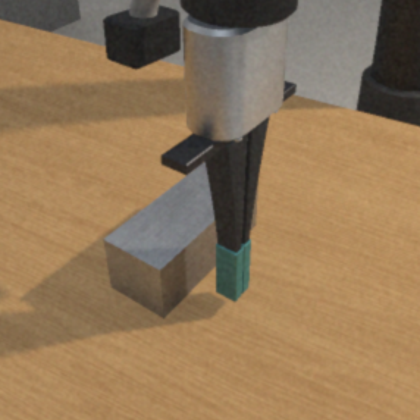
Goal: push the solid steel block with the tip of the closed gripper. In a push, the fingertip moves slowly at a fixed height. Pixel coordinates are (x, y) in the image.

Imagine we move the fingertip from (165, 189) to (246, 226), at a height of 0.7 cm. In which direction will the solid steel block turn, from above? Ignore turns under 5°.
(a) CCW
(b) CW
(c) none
b
